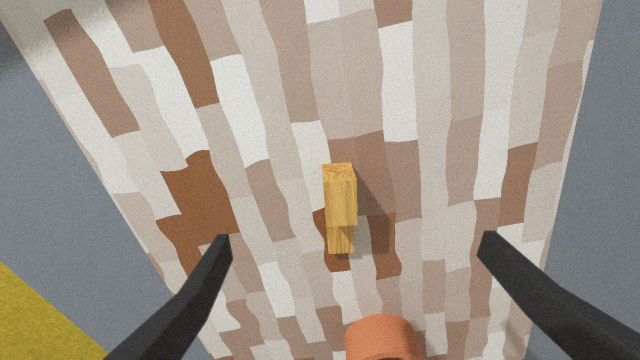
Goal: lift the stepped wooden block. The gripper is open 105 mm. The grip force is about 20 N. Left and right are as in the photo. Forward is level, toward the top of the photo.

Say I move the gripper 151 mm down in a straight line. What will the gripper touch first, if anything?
The table
